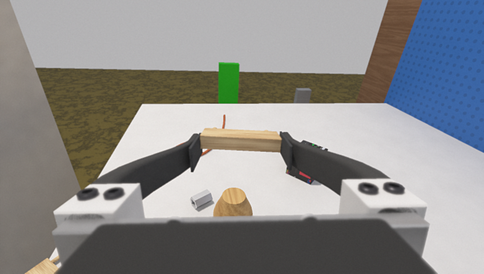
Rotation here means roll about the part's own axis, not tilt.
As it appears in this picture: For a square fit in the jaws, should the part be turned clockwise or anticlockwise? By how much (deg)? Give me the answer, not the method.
4.0° anticlockwise
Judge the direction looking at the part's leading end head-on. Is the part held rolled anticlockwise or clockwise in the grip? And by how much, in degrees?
4.0° anticlockwise
